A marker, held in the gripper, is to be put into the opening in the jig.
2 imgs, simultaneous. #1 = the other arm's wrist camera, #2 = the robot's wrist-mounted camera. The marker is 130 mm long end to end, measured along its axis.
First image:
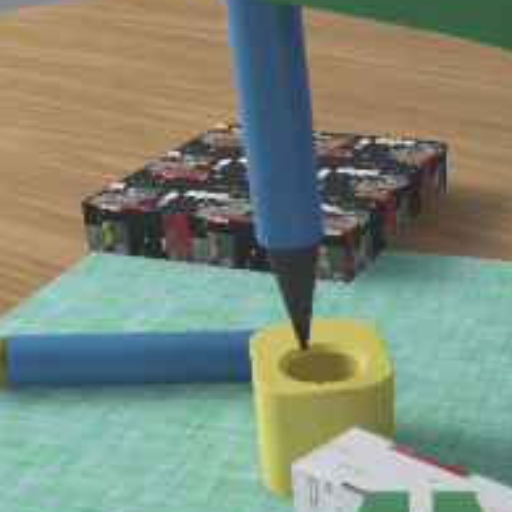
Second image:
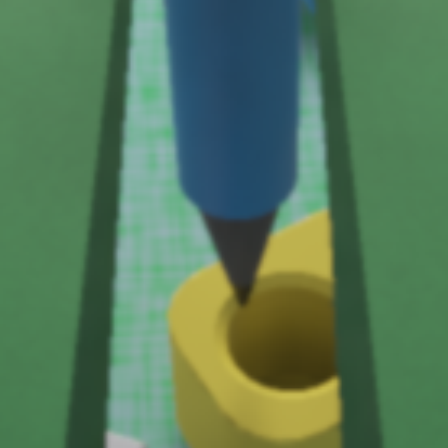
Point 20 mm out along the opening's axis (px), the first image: (319, 297)
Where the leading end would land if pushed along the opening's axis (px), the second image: (242, 325)
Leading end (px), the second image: (242, 302)
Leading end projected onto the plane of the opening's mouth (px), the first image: (306, 374)

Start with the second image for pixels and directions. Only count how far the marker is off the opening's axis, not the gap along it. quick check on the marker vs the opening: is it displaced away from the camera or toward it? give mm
away from the camera, 1.2 mm

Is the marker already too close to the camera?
No

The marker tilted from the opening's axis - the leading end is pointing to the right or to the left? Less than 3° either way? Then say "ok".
ok

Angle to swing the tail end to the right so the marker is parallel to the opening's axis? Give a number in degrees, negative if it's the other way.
+1.3
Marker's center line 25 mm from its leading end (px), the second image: (239, 208)
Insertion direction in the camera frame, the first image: [0.01, 0.85, 0.53]
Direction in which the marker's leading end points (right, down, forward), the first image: [0.05, 0.84, 0.54]
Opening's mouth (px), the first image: (323, 362)
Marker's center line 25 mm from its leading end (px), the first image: (294, 265)
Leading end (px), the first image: (304, 350)
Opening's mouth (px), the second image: (291, 332)

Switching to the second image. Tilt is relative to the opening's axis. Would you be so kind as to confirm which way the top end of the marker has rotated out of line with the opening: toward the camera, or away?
Away

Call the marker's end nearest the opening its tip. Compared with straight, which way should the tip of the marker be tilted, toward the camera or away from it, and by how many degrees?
Away from the camera, 2.4°

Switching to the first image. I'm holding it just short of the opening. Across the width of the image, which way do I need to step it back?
To the right.

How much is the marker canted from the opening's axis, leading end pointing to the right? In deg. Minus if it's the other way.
+2.7

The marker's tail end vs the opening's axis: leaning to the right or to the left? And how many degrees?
2.7° left
